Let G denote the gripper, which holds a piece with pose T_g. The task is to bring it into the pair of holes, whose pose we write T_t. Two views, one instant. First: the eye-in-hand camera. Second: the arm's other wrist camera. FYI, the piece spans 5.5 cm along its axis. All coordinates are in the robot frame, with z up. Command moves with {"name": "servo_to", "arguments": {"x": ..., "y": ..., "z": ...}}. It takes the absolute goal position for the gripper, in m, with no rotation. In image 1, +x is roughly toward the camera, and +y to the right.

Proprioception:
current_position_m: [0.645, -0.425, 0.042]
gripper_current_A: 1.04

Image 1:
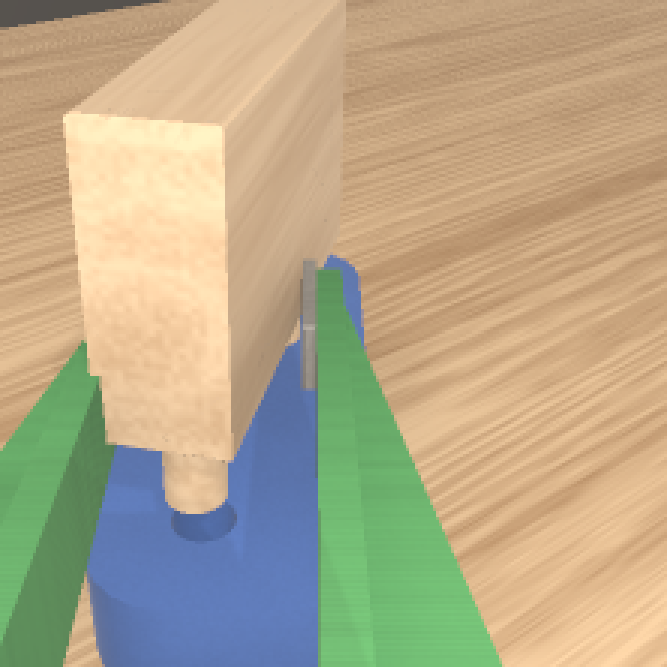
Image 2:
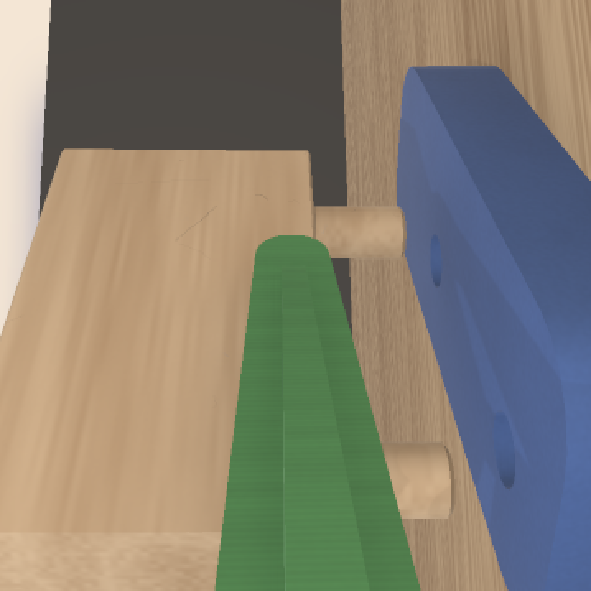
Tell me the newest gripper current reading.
1.04 A
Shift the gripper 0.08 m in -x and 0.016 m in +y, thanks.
{"name": "servo_to", "arguments": {"x": 0.565, "y": -0.409, "z": 0.042}}
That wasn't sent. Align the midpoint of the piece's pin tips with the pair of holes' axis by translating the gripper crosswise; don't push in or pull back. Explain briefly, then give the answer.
Now at [0.645, -0.425, 0.042]
Move by [-0.005, -0.004, 0.000]
x: 0.645 - 0.005 = 0.640
y: -0.425 - 0.004 = -0.429
z: 0.042 + 0.000 = 0.042
=> {"name": "servo_to", "arguments": {"x": 0.640, "y": -0.429, "z": 0.042}}
